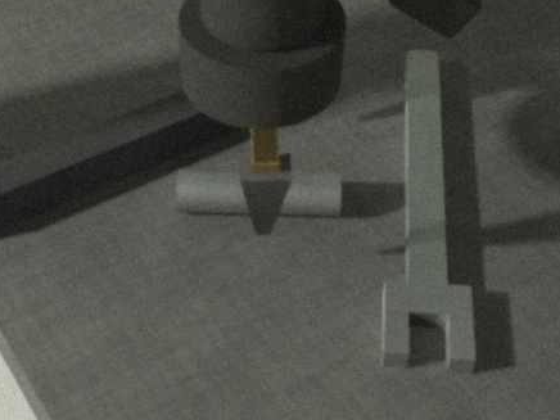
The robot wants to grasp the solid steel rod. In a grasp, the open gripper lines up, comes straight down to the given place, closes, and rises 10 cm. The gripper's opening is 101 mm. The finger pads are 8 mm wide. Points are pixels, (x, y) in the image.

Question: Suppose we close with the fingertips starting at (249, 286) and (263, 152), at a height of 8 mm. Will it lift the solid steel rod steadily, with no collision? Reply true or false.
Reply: true
